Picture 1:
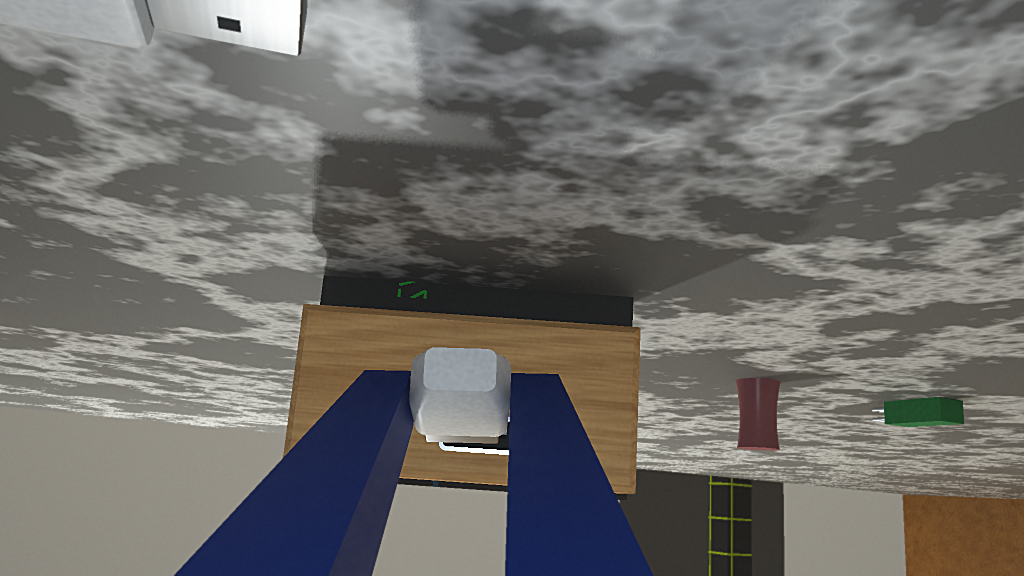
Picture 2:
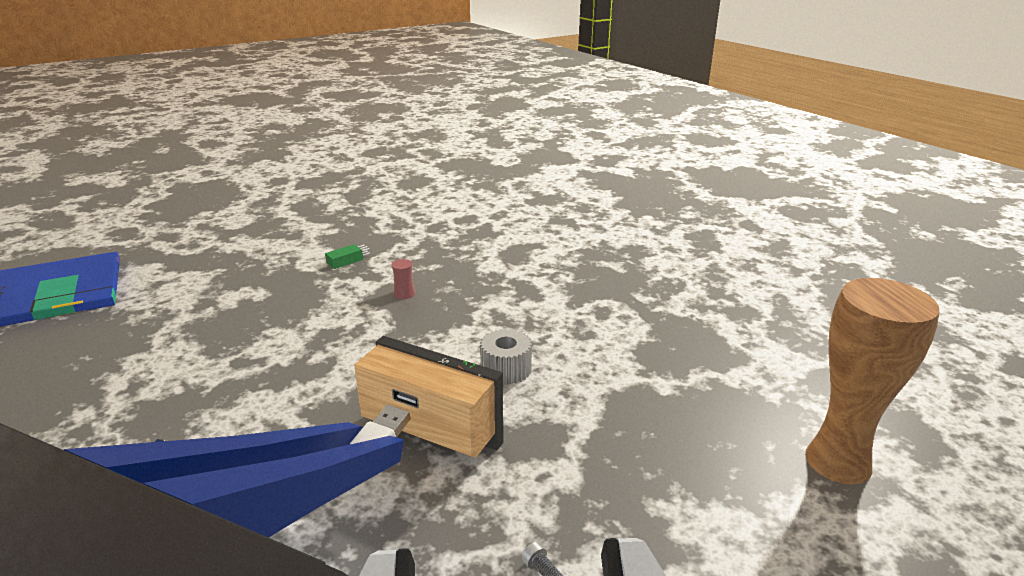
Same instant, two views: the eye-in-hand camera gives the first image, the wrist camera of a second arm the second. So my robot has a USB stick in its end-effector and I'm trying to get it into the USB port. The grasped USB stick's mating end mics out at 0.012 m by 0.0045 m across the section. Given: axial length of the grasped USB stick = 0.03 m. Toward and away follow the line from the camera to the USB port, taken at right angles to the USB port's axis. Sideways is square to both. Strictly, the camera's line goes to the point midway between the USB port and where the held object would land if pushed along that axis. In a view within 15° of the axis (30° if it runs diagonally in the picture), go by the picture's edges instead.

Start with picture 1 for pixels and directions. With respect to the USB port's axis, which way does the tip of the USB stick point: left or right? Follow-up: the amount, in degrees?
Left, 2°

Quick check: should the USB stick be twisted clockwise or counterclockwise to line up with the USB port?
clockwise

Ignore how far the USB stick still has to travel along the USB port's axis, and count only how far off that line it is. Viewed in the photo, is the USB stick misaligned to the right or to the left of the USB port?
Left

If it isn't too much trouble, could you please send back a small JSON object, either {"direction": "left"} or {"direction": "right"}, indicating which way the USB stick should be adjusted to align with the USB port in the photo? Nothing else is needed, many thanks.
{"direction": "right"}

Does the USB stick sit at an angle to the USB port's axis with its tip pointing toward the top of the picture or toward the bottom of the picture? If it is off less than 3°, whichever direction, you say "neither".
Down

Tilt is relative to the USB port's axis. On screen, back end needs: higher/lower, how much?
Lower, 11°
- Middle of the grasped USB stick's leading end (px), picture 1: (462, 429)
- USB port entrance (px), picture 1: (479, 433)
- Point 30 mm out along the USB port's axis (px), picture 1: (474, 418)
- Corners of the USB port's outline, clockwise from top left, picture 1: (445, 416), (515, 421), (514, 450), (442, 445)
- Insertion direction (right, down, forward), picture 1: [-0.02, 0.24, 0.97]
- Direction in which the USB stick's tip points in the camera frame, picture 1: [-0.04, 0.42, 0.91]
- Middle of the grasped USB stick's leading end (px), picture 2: (399, 411)
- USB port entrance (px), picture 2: (405, 398)
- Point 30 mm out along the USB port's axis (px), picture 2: (363, 440)
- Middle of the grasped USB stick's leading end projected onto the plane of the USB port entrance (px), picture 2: (410, 400)
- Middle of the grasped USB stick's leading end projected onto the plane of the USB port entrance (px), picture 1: (464, 433)

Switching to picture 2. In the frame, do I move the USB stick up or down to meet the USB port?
up

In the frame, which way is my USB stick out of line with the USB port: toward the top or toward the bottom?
bottom

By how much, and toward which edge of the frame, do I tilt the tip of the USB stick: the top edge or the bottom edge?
6° toward the bottom edge
